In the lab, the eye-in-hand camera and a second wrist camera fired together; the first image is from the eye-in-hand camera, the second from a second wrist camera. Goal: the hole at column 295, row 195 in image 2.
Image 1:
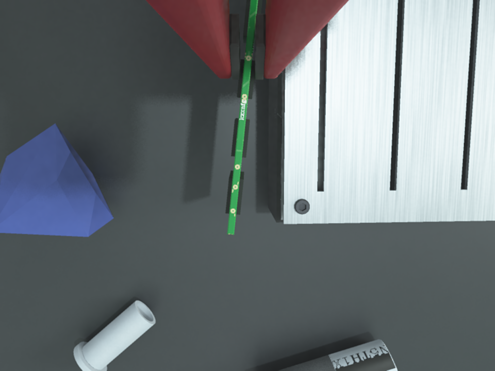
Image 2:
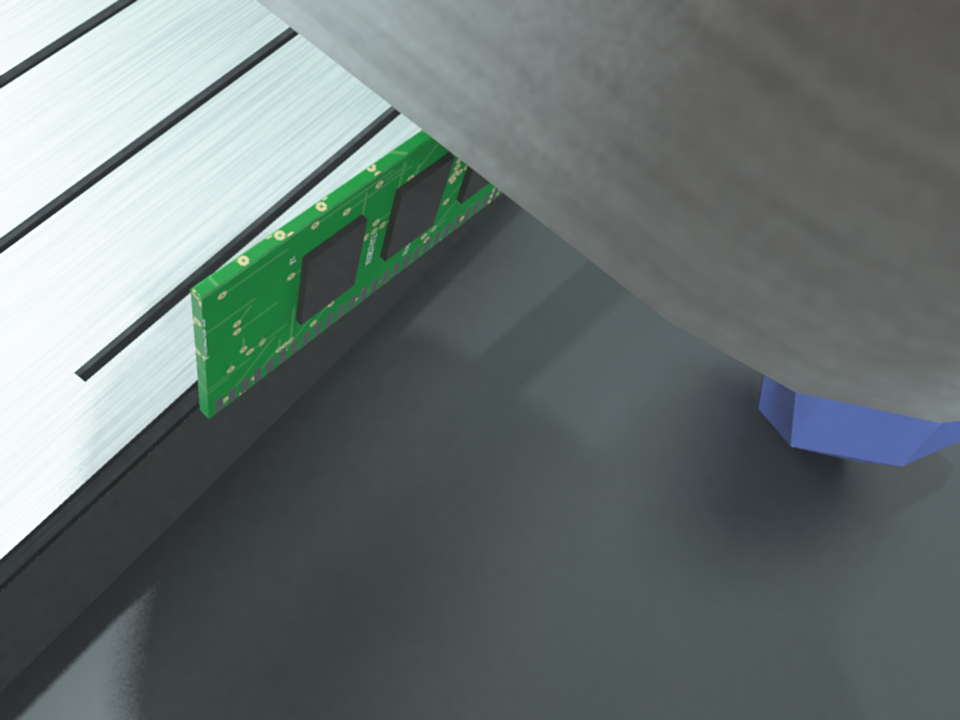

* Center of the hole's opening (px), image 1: [323, 53]
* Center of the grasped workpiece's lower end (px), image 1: [248, 65]
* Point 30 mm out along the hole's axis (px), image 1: [350, 41]
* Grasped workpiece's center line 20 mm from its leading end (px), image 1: [248, 59]
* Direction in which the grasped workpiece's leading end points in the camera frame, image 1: [0.00, -0.16, 0.99]
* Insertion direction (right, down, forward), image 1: [-0.07, -0.16, 0.99]
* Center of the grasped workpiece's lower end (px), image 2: [436, 237]
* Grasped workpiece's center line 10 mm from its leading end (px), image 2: [449, 197]
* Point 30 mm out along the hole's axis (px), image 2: [294, 45]
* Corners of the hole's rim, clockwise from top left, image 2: [81, 365], [452, 54], [462, 61], [93, 375]
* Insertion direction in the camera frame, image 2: [-0.16, 0.47, 0.87]
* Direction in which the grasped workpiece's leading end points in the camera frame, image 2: [-0.21, 0.43, 0.88]
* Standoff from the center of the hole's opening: 7.2 mm
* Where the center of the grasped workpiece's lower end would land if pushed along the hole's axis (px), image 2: [430, 266]
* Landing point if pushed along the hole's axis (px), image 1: [246, 67]
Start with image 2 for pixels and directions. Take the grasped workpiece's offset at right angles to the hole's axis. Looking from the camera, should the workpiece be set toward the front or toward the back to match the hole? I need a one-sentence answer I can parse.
It should be set toward the back.
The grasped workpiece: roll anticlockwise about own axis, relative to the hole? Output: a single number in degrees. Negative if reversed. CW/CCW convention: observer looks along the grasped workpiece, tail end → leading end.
-6
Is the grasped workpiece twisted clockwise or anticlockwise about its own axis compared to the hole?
Clockwise
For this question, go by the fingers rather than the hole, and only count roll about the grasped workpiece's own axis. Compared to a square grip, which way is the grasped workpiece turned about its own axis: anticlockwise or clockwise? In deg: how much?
6 deg clockwise
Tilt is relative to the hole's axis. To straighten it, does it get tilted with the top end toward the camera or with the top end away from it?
Top away
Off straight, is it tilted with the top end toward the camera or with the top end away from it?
Top toward
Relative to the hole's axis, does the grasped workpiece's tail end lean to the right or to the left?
Right
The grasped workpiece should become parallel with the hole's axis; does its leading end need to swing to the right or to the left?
Right
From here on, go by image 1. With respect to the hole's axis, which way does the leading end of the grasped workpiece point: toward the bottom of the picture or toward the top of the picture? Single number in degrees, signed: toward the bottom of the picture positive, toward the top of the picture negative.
0
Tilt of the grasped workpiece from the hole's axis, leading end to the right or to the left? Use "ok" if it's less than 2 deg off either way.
Right
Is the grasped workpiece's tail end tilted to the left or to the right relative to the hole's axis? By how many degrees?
4 deg left
